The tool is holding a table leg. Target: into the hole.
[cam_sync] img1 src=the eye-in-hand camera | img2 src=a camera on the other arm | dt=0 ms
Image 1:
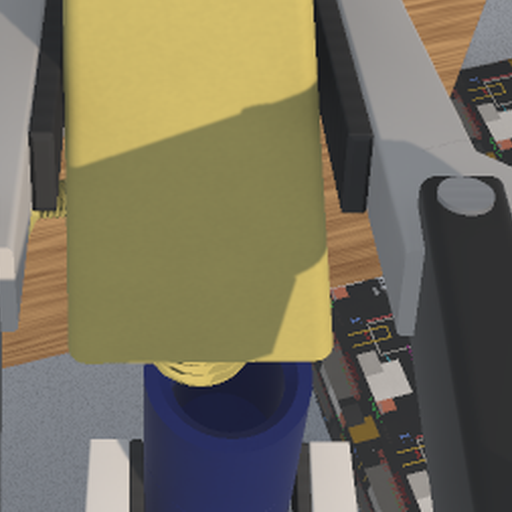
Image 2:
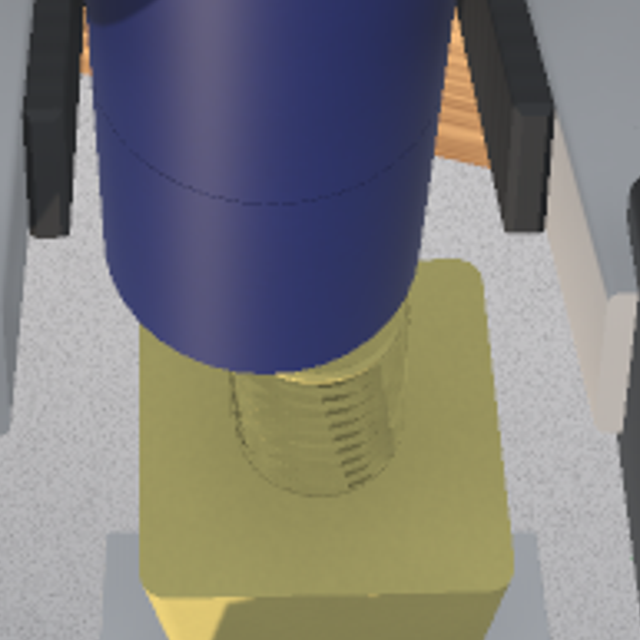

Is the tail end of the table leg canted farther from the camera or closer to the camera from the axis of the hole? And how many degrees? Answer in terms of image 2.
1° farther
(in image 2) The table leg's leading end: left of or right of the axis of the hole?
Right
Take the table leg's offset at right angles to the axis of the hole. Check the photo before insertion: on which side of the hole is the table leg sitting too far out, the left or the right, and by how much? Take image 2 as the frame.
The right, 4.6 mm
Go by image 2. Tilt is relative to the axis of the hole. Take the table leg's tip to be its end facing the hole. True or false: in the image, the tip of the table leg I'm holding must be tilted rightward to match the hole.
True
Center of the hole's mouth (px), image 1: (227, 372)
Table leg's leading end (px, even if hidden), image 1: (199, 339)
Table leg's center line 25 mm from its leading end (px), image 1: (195, 242)
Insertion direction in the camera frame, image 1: [0.04, 0.69, 0.72]
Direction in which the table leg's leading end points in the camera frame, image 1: [0.09, 0.70, 0.71]
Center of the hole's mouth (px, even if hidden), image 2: (261, 230)
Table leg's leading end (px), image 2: (314, 295)
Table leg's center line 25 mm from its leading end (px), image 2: (317, 428)
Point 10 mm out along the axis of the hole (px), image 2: (259, 293)
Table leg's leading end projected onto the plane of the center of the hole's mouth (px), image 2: (319, 231)
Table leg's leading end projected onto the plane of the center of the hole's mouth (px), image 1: (197, 373)
